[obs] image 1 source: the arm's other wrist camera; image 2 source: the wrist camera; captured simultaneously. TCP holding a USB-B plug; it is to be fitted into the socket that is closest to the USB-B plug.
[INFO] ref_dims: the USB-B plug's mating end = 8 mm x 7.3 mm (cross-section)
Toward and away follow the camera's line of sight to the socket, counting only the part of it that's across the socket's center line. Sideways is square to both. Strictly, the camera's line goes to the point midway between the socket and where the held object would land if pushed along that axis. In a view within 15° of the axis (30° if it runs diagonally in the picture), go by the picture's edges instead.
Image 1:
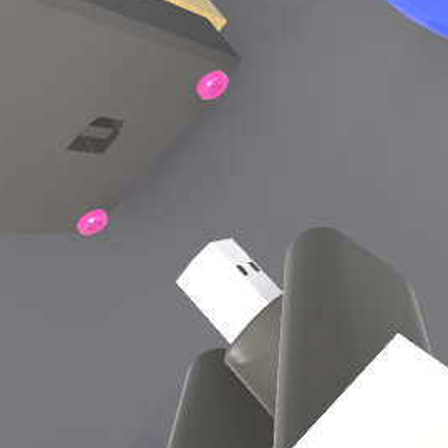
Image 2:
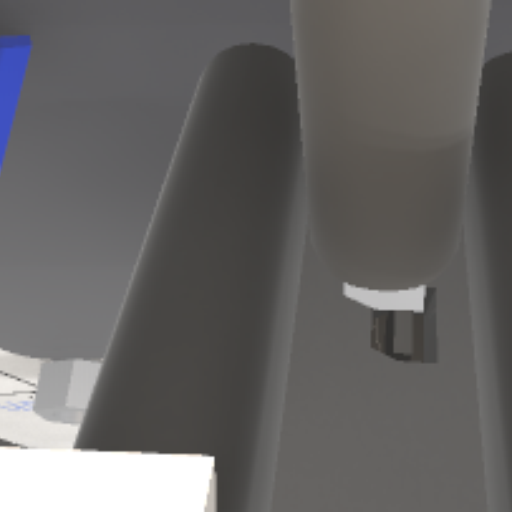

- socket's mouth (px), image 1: [98, 135]
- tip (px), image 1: [205, 258]
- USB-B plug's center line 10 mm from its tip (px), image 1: [253, 310]
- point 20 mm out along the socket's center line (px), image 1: [161, 229]
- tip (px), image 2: [384, 267]
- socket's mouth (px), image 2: [404, 322]
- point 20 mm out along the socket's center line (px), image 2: [426, 269]
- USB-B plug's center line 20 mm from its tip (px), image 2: [386, 165]
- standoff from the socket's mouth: 30 mm
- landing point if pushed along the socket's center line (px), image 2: [358, 348]
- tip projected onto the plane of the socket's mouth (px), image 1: [103, 110]

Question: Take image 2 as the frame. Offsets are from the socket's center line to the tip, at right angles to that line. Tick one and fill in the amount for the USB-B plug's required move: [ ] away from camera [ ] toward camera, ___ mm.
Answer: Away from camera, 5 mm

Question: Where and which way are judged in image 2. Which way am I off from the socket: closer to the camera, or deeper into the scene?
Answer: Closer to the camera.

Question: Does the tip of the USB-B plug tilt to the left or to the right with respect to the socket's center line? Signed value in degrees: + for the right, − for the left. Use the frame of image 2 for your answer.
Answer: 7

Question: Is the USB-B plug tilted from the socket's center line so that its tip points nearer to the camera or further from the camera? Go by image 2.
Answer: nearer

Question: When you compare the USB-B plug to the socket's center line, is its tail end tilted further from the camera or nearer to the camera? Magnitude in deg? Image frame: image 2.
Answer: further, 4°

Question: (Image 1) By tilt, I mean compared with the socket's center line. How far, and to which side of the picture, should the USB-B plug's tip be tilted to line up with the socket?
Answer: 7° to the right
